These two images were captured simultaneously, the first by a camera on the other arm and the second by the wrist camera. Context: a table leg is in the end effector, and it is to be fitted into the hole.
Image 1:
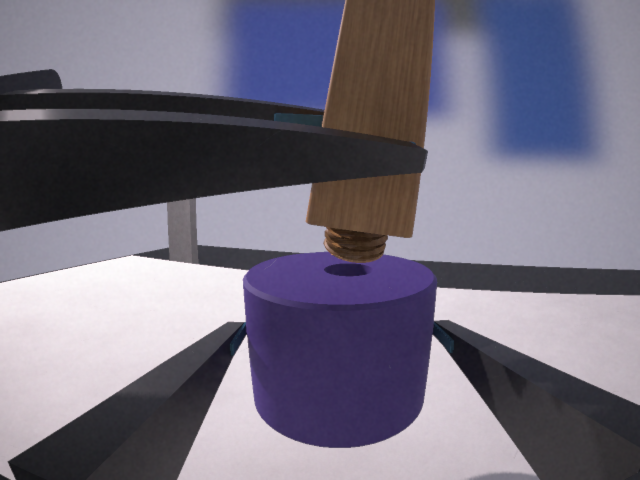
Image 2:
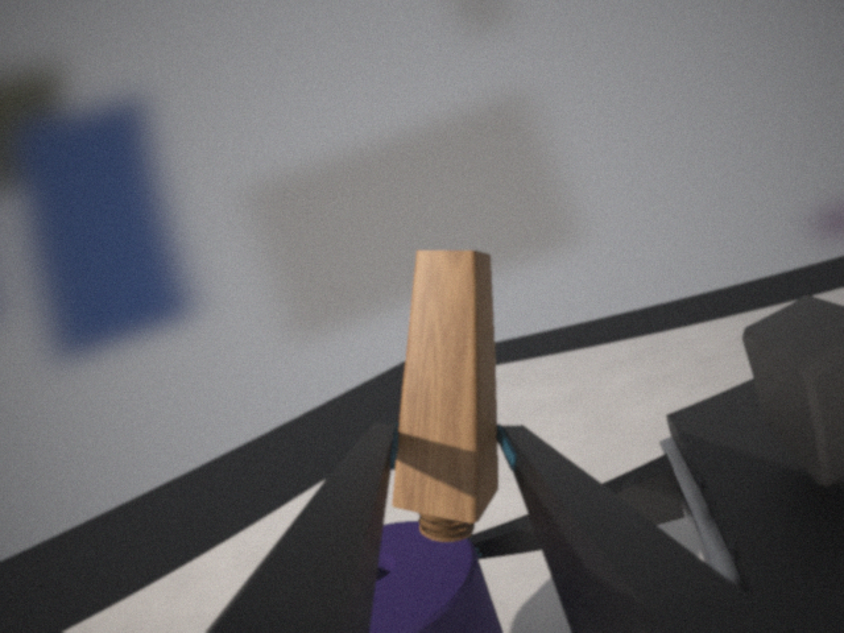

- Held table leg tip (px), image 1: [354, 248]
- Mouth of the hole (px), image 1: [348, 269]
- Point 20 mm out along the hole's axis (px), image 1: [349, 211]
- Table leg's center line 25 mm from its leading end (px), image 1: [368, 151]
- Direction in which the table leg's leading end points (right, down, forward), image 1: [-0.11, 0.89, 0.44]
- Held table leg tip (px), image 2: [446, 529]
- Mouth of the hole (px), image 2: [370, 568]
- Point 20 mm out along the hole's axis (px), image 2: [348, 517]
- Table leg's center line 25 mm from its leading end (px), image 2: [449, 447]
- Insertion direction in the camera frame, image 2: [0.29, 0.96, 0.07]
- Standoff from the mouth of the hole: 14 mm
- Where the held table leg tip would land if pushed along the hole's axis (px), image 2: [459, 565]
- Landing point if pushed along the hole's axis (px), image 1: [353, 299]
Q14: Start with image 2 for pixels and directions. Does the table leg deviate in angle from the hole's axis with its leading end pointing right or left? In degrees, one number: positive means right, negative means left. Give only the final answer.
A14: -17.7
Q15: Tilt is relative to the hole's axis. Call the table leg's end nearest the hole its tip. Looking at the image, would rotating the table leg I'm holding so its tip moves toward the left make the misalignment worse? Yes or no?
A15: Yes
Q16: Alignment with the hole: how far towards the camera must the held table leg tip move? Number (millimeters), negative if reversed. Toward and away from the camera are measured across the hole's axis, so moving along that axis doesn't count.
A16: -16
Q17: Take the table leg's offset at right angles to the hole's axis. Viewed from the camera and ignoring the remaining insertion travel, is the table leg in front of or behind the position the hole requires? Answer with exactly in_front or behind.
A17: in_front
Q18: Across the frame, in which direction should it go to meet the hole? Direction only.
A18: left
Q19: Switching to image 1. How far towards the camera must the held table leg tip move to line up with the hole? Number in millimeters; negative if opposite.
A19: -30
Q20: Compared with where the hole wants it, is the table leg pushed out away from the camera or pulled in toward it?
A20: Pulled in
